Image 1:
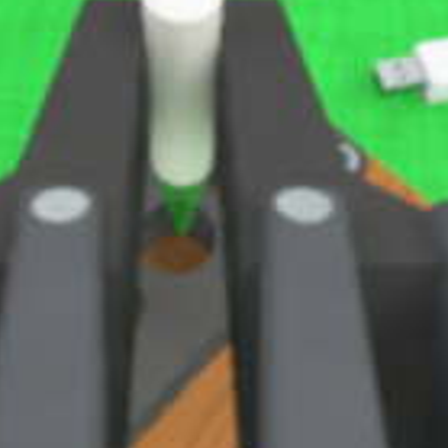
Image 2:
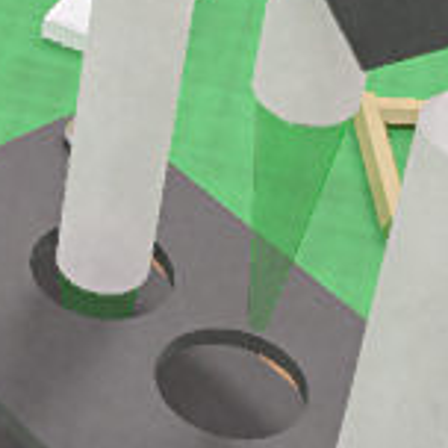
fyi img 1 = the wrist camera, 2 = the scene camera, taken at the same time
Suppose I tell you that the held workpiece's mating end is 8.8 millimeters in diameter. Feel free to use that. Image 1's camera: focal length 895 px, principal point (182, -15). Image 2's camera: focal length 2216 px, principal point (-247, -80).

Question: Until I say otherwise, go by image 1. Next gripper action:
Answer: It's lined up and straight, so push it straight in.
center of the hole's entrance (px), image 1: (177, 236)
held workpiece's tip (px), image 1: (182, 229)
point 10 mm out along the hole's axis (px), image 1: (177, 215)
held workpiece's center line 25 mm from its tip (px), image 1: (182, 170)
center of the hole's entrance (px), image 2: (231, 382)
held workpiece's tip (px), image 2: (257, 325)
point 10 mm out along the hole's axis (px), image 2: (246, 309)
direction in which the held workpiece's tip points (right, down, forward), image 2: [-0.02, 0.83, 0.56]
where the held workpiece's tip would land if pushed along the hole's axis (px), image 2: (246, 378)
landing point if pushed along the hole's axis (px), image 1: (182, 243)
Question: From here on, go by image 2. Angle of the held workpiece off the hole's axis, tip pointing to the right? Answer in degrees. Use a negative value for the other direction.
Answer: 0.0
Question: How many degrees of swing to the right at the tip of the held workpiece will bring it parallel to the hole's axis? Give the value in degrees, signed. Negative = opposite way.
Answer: 0.0
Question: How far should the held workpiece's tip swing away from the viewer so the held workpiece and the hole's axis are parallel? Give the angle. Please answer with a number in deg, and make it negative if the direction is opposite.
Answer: 0.0
